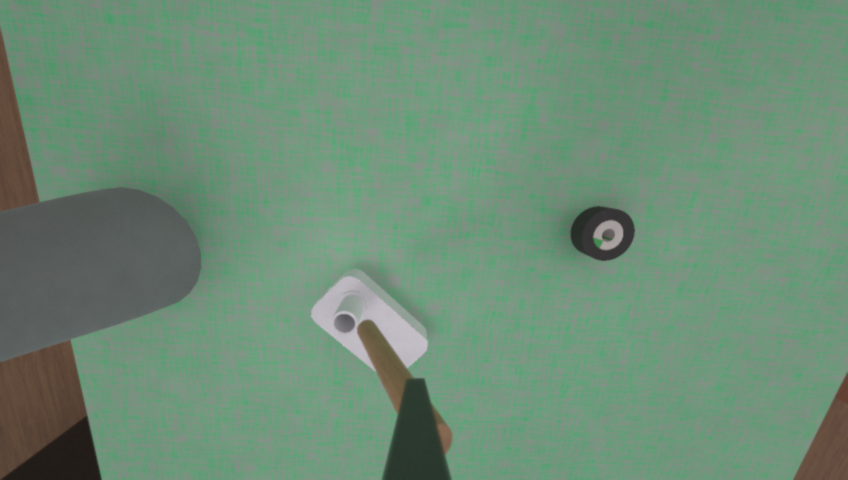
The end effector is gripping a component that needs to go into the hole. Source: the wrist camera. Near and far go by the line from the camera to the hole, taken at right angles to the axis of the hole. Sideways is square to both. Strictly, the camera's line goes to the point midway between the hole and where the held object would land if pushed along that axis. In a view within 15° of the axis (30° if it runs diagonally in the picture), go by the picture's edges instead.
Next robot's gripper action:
Swing the component's back end 17° left and 16° farther from the camera, pivoting on its tip. Shift the component 12.6 mm left and 13.8 mm farther from the camera. Then push it straight in.
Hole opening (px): (344, 323)
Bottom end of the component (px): (366, 329)
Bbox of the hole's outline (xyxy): [333, 313, 355, 332]
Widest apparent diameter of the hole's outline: 21 px
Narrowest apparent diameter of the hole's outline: 19 px
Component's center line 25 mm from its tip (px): (378, 349)
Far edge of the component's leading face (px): (363, 338)
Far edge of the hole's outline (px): (341, 332)
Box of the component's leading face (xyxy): [356, 319, 376, 338]
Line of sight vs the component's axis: 25°
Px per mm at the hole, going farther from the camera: 1.5
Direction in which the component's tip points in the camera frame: [-0.40, -0.07, 0.91]
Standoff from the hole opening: 20.4 mm
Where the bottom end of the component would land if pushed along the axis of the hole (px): (372, 310)
